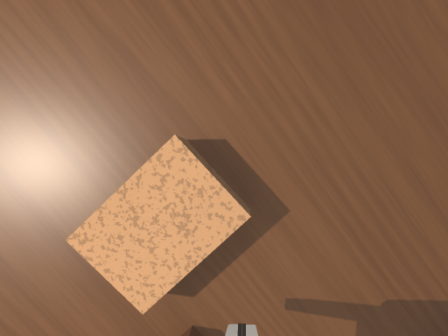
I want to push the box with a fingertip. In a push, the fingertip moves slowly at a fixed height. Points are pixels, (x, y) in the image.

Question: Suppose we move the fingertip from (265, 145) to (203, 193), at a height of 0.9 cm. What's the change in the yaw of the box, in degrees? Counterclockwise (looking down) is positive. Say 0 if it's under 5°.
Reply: 0

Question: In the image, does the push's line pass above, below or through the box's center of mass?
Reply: Through it

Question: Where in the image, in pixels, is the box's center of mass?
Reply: (165, 223)

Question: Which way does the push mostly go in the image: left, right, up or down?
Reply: left
